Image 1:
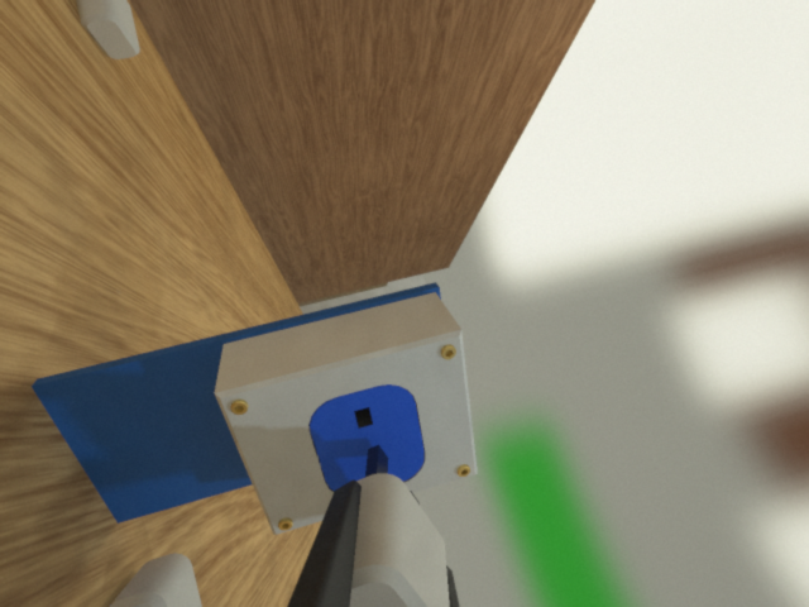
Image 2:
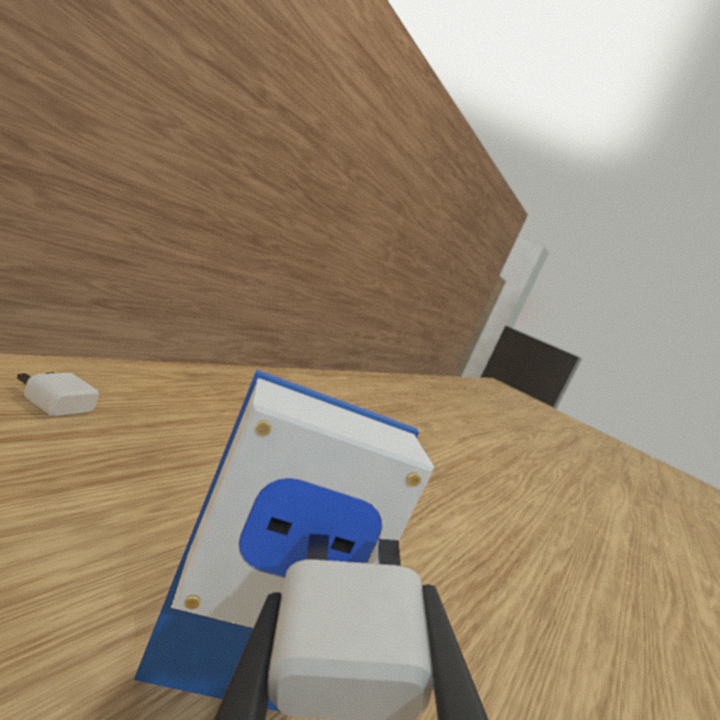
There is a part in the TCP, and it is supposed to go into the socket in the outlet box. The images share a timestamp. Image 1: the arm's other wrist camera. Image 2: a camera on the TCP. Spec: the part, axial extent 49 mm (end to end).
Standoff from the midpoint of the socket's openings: 4 mm
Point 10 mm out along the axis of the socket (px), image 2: [313, 554]
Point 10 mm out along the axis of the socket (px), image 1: [375, 466]
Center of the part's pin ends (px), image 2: [353, 540]
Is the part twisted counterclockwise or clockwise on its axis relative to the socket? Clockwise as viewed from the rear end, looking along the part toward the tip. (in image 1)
Counterclockwise
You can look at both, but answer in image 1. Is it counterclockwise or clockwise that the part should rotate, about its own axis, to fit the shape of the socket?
Clockwise
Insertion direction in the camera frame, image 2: [-0.14, -0.24, 0.96]
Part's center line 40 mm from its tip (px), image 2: [350, 661]
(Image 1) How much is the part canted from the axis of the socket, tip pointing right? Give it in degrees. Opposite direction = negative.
+13
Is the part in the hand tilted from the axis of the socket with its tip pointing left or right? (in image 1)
Right
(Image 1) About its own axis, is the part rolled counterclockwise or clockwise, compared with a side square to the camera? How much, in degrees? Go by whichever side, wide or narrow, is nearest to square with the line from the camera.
Counterclockwise, 30°
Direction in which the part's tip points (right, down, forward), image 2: [0.01, -0.42, 0.91]
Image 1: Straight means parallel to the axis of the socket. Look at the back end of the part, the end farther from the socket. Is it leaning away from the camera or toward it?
Toward it
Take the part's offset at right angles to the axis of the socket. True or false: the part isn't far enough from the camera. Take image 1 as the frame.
False
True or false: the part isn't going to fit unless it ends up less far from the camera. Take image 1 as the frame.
True
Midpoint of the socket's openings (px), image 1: [370, 443]
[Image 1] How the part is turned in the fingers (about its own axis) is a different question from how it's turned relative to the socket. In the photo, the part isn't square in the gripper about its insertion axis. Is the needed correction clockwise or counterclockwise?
Counterclockwise
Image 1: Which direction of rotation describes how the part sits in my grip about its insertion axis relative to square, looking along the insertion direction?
Clockwise
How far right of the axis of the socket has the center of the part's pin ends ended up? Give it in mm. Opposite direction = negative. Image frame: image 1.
+5
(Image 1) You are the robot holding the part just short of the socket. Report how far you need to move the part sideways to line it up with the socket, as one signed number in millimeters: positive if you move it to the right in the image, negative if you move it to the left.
-5 mm
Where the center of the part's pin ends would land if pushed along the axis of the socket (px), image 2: [352, 532]
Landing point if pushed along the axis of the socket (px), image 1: [391, 466]
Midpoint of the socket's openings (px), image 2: [311, 535]
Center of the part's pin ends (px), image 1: [394, 475]
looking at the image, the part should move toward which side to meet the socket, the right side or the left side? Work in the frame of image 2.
the left side
